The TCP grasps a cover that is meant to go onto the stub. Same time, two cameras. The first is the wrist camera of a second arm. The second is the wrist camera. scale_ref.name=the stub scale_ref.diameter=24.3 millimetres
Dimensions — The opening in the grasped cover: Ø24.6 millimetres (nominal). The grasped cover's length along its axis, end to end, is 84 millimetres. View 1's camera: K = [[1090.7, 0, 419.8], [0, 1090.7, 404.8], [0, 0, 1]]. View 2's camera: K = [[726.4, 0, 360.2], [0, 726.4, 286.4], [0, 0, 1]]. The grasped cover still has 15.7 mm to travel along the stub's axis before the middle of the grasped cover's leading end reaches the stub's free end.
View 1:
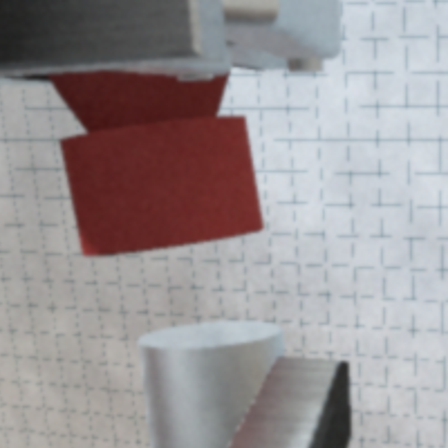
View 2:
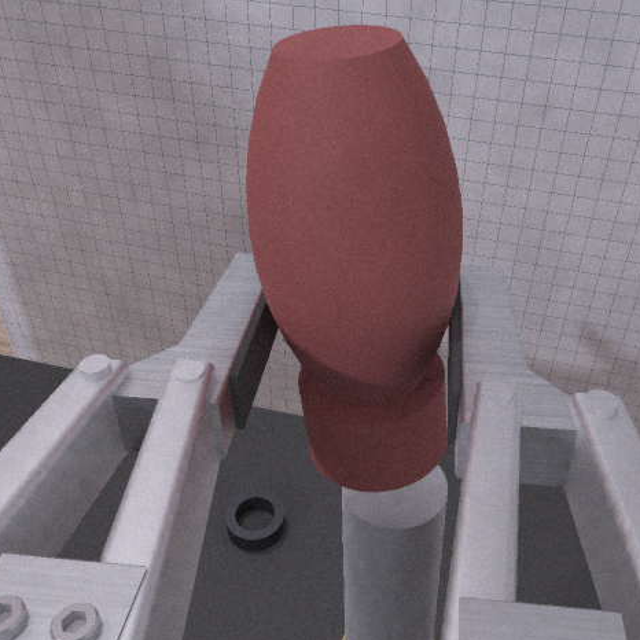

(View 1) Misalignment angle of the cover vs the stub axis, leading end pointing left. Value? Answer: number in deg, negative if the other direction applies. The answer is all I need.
-4.4
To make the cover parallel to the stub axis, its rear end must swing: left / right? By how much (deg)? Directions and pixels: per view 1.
Right, 4.4 degrees
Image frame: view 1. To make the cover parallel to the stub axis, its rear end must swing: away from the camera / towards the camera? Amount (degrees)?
Towards, 2.4 degrees
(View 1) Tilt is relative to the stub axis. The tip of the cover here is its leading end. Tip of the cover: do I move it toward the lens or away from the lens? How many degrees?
Away from the lens, 2.4°
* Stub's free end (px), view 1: (210, 333)
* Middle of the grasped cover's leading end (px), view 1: (175, 242)
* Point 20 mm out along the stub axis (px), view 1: (198, 214)
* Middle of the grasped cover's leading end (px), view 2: (377, 439)
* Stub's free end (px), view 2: (394, 485)
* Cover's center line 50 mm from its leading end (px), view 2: (357, 237)
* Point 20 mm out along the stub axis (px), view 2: (397, 421)
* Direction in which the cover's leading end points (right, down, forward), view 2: [0.09, 0.84, 0.54]
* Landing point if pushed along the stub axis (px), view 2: (376, 488)
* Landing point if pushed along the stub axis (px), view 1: (185, 336)
